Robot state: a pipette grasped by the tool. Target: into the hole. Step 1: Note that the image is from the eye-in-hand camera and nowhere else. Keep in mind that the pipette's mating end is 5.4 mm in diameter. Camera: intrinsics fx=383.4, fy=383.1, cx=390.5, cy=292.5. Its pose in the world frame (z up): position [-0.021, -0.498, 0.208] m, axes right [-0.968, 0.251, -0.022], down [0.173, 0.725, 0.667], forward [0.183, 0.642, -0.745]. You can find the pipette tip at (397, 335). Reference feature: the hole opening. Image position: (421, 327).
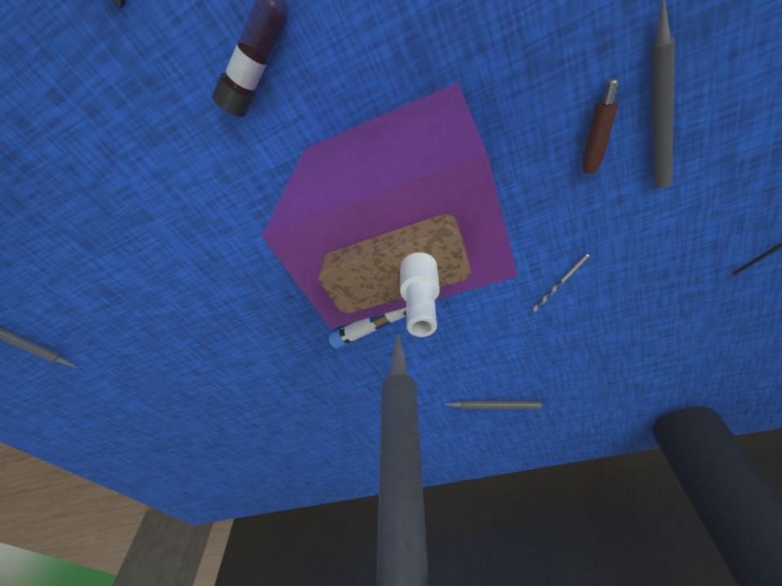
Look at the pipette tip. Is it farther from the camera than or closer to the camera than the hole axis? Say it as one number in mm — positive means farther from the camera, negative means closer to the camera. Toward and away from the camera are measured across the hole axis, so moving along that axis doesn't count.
-5.8
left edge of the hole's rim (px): (411, 327)

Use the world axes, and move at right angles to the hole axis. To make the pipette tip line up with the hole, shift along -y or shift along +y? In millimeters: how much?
7.1 mm +y
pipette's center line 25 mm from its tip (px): (399, 415)

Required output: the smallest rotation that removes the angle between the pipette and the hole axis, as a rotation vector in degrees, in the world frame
[-2, 2, 0]
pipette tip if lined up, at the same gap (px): (422, 348)
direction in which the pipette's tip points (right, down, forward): [0.00, -0.64, 0.77]
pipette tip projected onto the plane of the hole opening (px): (398, 314)

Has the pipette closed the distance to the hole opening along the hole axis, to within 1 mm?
no

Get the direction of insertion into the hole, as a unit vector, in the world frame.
[0.00, 0.00, -1.00]
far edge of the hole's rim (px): (421, 334)
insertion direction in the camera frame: [0.02, -0.67, 0.74]

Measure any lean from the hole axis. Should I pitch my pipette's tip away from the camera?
No.

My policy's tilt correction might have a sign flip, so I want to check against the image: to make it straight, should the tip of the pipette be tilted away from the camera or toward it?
The tip should be tilted toward the camera.
